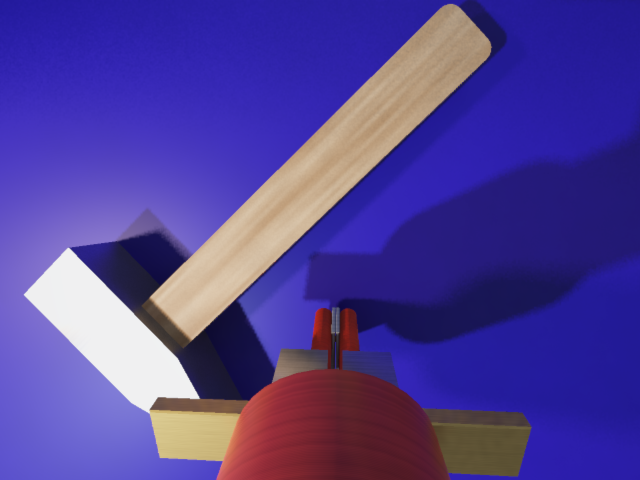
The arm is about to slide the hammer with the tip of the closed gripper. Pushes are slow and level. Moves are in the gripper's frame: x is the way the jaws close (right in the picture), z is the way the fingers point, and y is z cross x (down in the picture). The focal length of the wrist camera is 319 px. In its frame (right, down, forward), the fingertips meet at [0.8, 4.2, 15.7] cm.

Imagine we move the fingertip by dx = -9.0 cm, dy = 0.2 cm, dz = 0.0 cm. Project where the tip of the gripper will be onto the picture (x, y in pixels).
[157, 324]

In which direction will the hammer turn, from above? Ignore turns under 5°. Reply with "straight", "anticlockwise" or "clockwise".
straight
